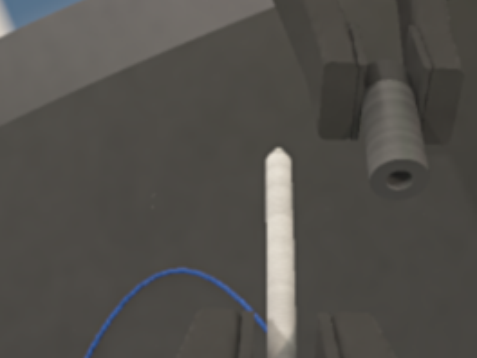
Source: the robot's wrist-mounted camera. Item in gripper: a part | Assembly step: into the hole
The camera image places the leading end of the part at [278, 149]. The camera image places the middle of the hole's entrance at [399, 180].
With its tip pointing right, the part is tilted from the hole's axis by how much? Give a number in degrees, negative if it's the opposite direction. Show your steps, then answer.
Tip at [278, 149]
30 mm back along its center line: [280, 287]
If it were straight, that would be at [277, 277]
The difference has a component of 1.6 px right
At about 5.94 px/mm, that's 1.6 / 5.94 = 0.3 mm
Its back end leans asin(0.3 / 30) = 1° that way, so its tip points left
Answer: -1

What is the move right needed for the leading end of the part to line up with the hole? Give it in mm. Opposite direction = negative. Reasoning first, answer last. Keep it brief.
Tip at [278, 149], hole at [399, 180]
Gap along the axis ≈ 1.1 mm
Pushed straight in, it lands at [278, 145]
Its miss has a component of 118.6 px left
Scale that way ≈ 5.02 px/mm
Offset = 118.6 / 5.02 = 23.6 mm
Answer: 23.6

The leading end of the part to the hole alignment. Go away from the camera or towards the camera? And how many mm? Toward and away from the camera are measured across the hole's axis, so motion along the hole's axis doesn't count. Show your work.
Tip at [278, 149], hole at [399, 180]
Gap along the axis ≈ 1.1 mm
Pushed straight in, it lands at [278, 145]
Its miss has a component of 43.1 px towards the camera
Scale that way ≈ 3.5 px/mm
Offset = 43.1 / 3.5 = 12.3 mm
Answer: Away, 12.3 mm

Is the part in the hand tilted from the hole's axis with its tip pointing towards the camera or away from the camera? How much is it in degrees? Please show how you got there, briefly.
If it were straight, the part would be seen about 45° from end-on
It's seen about 50° from end-on
Its back end leans 50 - 45 = 5° away from the camera, so its tip points towards the camera
Answer: Towards, 5 degrees

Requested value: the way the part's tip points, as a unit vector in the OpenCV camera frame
[0.02, -0.84, 0.54]
